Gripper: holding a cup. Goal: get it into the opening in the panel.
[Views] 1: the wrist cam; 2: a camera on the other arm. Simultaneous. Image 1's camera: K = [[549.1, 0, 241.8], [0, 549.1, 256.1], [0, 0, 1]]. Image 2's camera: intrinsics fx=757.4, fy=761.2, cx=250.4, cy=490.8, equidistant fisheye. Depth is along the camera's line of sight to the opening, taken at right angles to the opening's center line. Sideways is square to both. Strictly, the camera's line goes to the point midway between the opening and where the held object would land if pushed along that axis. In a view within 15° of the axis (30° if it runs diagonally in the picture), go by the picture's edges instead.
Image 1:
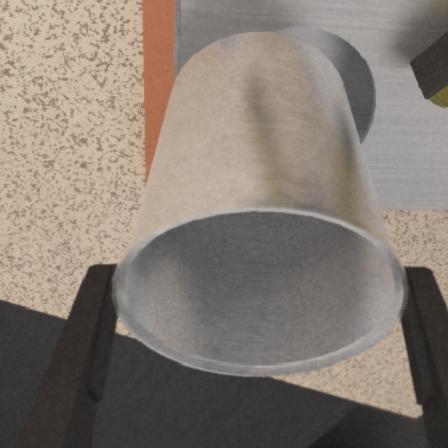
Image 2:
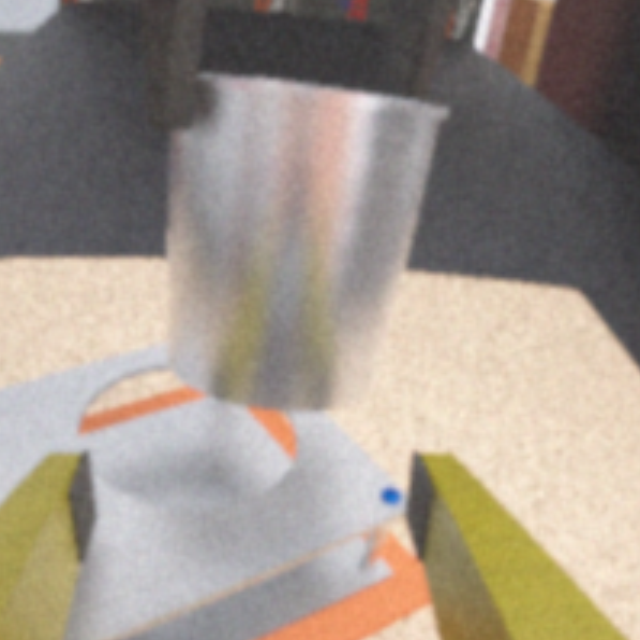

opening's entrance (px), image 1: [291, 115]
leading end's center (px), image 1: [258, 114]
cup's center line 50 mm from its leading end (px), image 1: [258, 242]
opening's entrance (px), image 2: [188, 428]
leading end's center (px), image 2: [271, 366]
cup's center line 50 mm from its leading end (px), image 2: [297, 166]
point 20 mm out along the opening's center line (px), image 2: [192, 367]
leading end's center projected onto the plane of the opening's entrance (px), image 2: [261, 435]
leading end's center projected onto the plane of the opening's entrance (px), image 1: [247, 83]

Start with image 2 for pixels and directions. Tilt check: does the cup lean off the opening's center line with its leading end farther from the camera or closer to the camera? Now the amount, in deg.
closer, 13.2°

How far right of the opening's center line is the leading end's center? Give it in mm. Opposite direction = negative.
19.8

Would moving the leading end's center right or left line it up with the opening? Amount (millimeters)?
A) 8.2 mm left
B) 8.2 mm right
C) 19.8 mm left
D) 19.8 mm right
C
